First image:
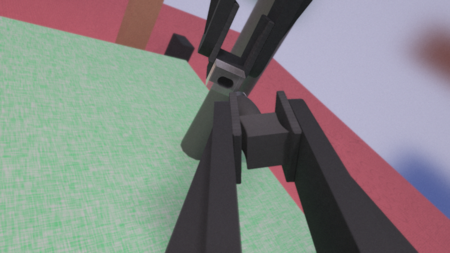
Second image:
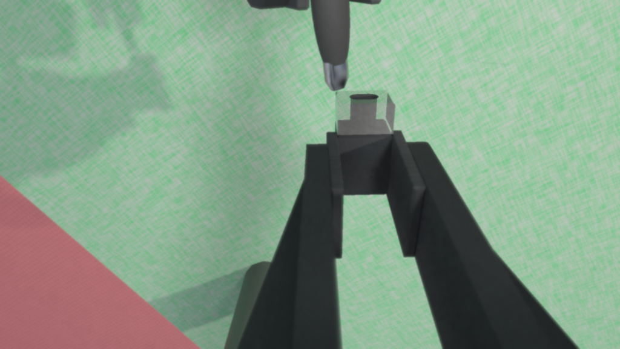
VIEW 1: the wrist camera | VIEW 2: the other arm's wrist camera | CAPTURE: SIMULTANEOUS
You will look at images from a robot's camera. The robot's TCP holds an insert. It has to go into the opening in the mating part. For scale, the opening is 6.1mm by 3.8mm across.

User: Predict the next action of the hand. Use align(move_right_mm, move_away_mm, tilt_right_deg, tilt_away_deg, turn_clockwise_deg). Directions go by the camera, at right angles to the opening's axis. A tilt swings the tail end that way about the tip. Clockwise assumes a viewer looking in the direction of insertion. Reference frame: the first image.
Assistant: align(-4.1, -4.7, -9, 4, 27)
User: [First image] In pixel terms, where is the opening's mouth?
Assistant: x=225, y=82
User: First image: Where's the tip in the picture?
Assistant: x=237, y=94
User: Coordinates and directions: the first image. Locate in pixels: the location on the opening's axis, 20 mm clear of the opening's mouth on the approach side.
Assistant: x=227, y=107
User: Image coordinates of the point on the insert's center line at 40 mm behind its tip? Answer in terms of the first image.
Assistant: x=266, y=147
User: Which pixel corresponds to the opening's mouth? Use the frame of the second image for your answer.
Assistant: x=363, y=96
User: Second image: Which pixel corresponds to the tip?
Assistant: x=337, y=88
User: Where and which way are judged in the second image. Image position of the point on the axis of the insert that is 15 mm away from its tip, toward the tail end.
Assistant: x=331, y=21
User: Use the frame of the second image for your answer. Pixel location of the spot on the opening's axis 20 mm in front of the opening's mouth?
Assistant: x=367, y=1
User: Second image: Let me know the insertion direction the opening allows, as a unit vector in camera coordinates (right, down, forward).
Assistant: [0.02, 0.87, 0.49]
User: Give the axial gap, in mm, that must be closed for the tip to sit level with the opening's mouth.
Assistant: 2 mm
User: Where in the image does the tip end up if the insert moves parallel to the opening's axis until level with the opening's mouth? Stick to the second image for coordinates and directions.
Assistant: x=337, y=94
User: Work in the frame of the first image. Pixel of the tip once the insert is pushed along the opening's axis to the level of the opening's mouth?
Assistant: x=236, y=92
